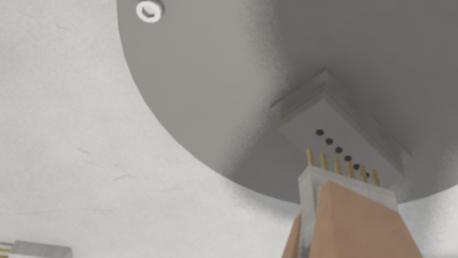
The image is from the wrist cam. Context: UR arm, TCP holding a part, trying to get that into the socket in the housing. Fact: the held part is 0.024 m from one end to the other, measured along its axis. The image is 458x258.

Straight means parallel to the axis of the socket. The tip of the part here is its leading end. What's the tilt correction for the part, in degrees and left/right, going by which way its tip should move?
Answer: 9° right
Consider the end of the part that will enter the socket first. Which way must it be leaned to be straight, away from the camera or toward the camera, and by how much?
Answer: Away from the camera, 6°
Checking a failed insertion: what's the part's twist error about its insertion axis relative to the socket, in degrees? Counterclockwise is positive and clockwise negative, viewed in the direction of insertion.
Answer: 18°
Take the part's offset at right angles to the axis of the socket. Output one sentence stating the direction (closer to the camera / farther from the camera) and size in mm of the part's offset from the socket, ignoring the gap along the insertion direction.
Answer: The part is 4 mm closer to the camera.
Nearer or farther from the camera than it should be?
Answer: nearer
